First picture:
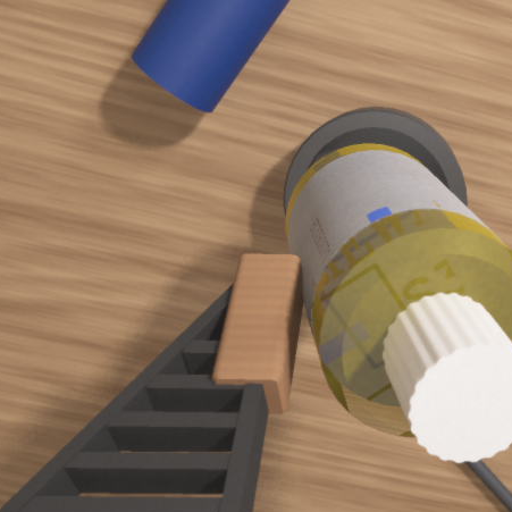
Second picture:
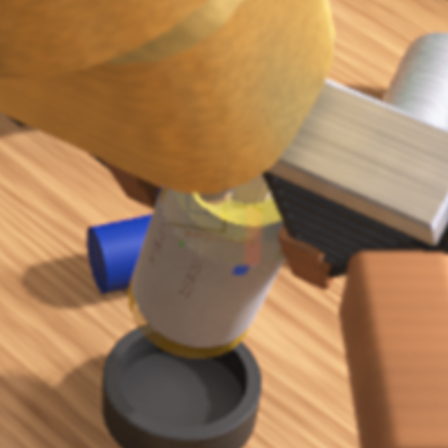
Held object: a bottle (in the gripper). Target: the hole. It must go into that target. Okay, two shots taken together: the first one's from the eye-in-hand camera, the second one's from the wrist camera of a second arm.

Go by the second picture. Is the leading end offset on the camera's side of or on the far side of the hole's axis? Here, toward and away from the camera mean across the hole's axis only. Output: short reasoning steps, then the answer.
Leading end at (188, 307), hole at (182, 375)
Gap along the axis ≈ 19.5 mm
Pushed straight in, it lands at (182, 372)
Its miss has a component of 3.2 px away from the camera
Scale that way ≈ 3.69 px/mm
Offset = 3.2 / 3.69 = 0.9 mm
Final answer: far side
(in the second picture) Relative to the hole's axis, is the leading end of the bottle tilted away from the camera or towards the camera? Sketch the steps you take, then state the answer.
Leading end at (188, 307)
30 mm back along its center line: (224, 221)
If it were straight, that would be at (200, 190)
The difference has a component of 24.4 px towards the camera
At about 3.82 px/mm, that's 24.4 / 3.82 = 6.4 mm
Its rear end leans asin(6.4 / 30) = 12° that way, so its leading end points away from the camera
Final answer: away
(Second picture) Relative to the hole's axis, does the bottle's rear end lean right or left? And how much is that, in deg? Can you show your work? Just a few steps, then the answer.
Leading end at (188, 307)
30 mm back along its center line: (224, 221)
If it were straight, that would be at (200, 190)
The difference has a component of 26.9 px right
At about 5.7 px/mm, that's 26.9 / 5.7 = 4.7 mm
Its rear end leans asin(4.7 / 30) = 9° that way, so its leading end points left
Final answer: 9° right
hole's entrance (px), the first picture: (375, 204)
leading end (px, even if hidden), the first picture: (365, 220)
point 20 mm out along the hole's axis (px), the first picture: (368, 226)
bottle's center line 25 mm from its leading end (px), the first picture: (400, 279)
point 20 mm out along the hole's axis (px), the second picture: (189, 308)
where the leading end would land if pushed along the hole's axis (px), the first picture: (372, 200)
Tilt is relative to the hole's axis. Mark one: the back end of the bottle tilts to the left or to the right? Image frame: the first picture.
right
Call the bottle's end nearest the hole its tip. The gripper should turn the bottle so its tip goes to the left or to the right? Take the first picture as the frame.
So the tip goes to the right.
